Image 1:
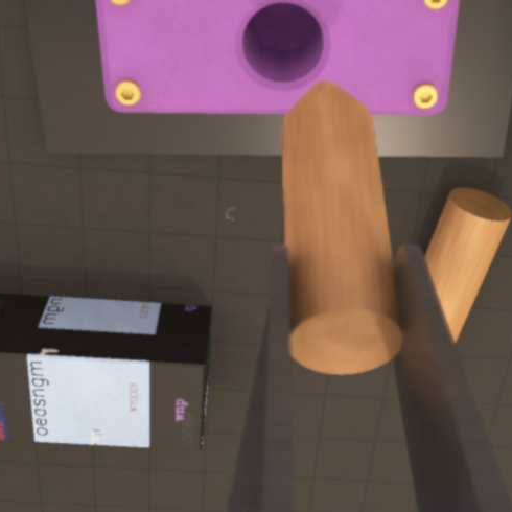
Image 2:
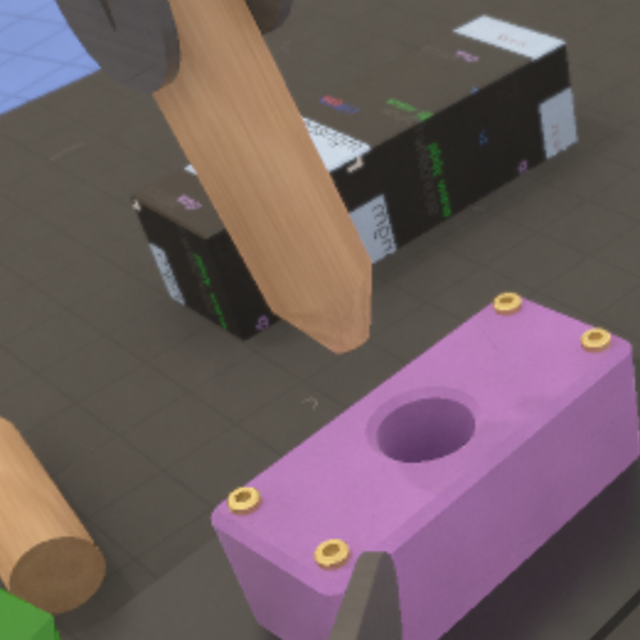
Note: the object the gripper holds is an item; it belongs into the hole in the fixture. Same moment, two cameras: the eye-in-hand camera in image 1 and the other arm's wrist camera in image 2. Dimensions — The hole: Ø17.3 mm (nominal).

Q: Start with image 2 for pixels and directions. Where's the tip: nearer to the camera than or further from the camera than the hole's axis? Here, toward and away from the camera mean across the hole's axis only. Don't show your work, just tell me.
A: Nearer

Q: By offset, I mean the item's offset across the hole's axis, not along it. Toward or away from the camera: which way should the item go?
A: Away from the camera
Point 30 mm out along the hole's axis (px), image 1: (284, 98)
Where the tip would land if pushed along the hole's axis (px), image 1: (319, 57)
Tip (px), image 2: (351, 342)
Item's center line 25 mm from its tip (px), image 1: (332, 185)
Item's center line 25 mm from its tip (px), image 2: (274, 194)
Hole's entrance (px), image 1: (283, 45)

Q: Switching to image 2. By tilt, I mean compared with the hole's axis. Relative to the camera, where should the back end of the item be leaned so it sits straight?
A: Toward the camera

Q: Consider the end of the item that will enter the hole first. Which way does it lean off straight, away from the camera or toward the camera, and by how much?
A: Toward the camera, 14°
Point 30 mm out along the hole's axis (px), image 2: (385, 273)
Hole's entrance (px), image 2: (423, 423)
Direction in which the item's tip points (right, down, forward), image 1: [-0.03, -0.76, 0.65]

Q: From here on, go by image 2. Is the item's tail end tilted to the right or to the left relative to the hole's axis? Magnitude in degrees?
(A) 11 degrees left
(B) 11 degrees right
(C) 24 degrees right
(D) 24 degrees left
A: A

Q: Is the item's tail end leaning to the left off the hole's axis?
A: Yes
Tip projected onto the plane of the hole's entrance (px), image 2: (381, 443)
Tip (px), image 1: (324, 93)
